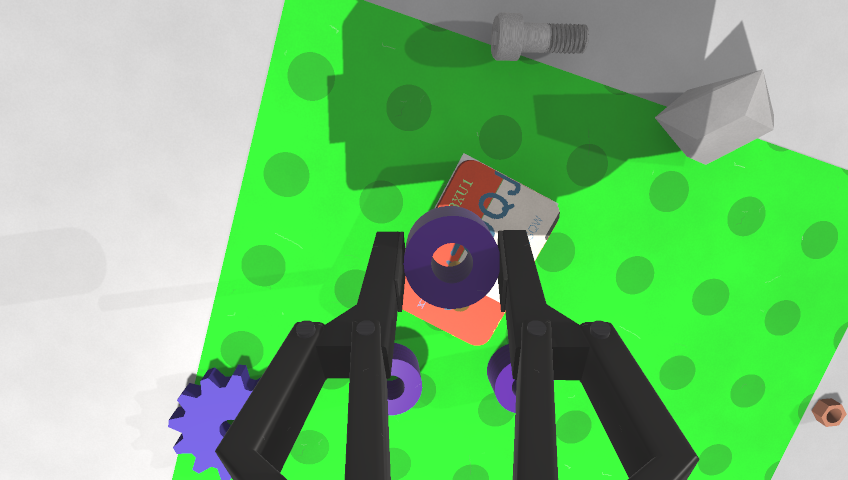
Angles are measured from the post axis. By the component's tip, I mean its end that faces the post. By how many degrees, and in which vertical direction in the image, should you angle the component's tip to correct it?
4° down
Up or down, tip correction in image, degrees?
Down 4°
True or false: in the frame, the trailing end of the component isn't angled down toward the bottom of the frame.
False
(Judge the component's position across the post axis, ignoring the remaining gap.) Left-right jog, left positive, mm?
-3.9 mm
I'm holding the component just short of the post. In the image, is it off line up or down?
up
